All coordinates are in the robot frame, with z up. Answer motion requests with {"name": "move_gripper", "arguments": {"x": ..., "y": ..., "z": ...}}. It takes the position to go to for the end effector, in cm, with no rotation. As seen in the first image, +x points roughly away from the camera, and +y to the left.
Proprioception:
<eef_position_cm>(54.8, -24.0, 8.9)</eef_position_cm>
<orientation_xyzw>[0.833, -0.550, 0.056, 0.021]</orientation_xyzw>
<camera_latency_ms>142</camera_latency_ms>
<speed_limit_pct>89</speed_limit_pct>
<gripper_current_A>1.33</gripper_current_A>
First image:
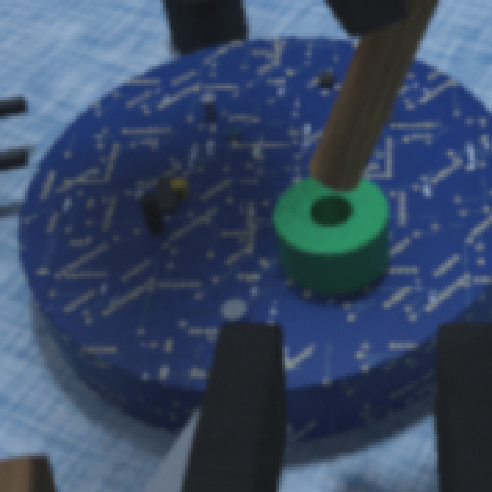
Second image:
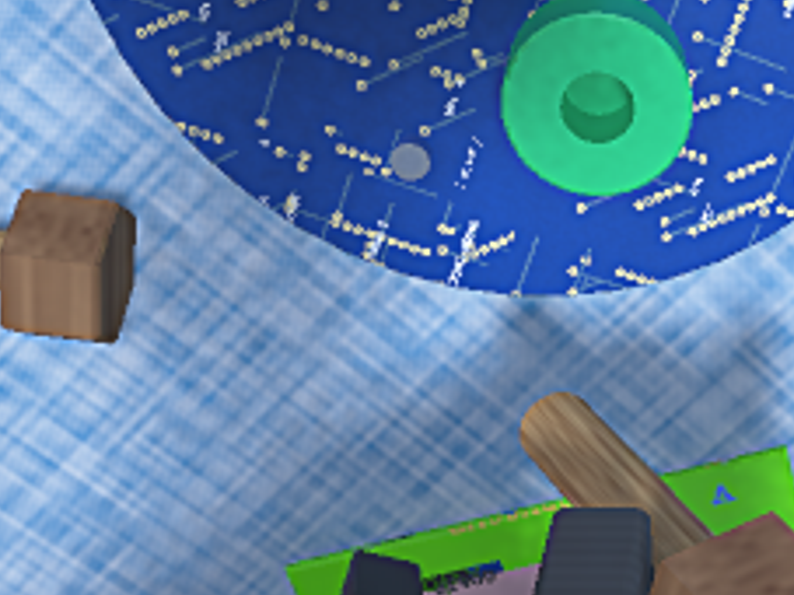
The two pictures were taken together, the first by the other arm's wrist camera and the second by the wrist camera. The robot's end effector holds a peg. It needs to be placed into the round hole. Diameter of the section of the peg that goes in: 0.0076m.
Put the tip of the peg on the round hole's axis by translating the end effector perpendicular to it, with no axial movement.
{"name": "move_gripper", "arguments": {"x": 57.1, "y": -23.6, "z": 8.9}}
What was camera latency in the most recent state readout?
142 ms
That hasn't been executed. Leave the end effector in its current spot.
{"name": "move_gripper", "arguments": {"x": 54.8, "y": -24.0, "z": 8.9}}
